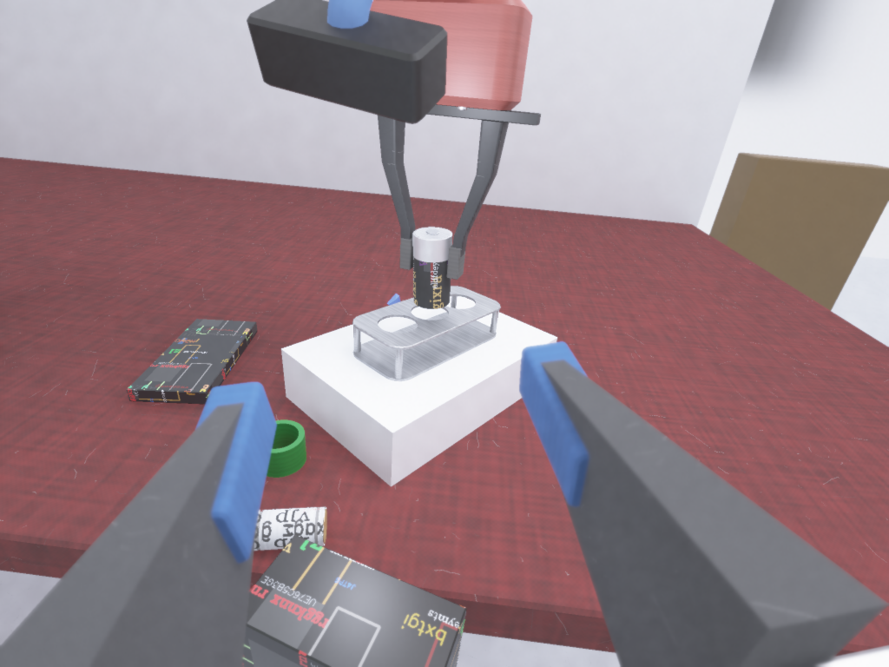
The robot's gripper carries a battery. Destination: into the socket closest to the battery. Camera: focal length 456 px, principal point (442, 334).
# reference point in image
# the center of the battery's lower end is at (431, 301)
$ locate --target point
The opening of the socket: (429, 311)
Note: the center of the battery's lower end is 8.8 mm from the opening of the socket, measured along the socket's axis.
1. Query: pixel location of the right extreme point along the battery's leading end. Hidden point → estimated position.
(449, 301)
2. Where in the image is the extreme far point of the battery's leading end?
(432, 293)
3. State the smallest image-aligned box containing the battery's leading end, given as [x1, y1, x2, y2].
[413, 293, 449, 309]
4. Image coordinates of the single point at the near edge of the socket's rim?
(429, 319)
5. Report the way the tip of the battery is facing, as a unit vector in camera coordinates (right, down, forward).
[-0.03, 0.86, 0.52]
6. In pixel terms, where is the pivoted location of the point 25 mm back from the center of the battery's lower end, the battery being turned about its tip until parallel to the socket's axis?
(434, 267)
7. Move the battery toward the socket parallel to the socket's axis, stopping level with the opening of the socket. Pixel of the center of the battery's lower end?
(430, 312)
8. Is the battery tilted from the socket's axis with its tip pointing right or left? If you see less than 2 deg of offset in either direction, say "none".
Right
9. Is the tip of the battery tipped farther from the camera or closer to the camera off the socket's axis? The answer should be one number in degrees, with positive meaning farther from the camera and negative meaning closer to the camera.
3
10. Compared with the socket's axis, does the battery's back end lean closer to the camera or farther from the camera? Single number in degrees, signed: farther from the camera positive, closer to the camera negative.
-3
